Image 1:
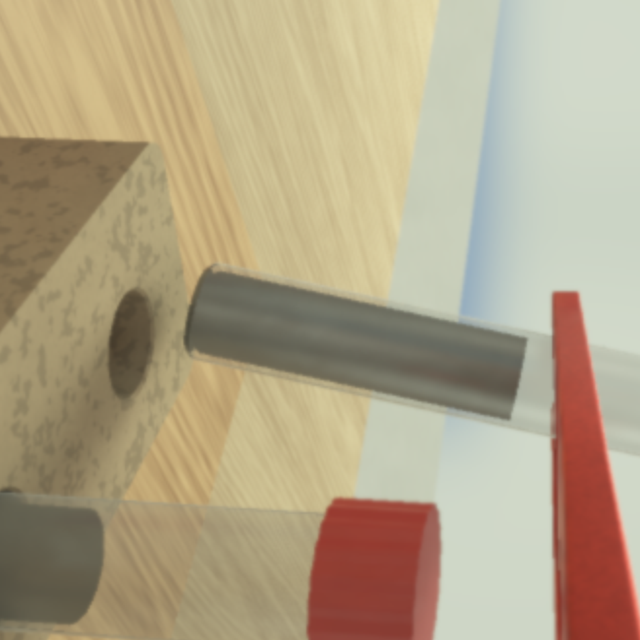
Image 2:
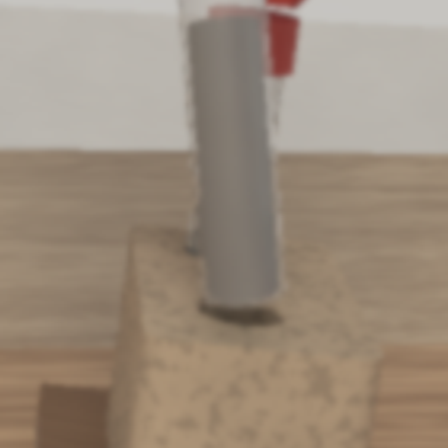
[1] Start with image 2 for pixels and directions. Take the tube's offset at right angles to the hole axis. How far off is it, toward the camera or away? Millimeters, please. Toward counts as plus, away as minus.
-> +10.8 mm
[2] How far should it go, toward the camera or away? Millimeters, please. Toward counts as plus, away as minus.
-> -10.8 mm
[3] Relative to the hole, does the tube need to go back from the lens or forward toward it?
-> Back from the lens, 10.8 mm.
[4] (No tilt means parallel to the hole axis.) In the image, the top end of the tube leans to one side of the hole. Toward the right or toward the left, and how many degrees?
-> Toward the left, 12°
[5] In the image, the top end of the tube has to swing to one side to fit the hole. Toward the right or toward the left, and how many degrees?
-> Toward the right, 12°
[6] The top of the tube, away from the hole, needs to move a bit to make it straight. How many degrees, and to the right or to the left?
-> 12° to the right
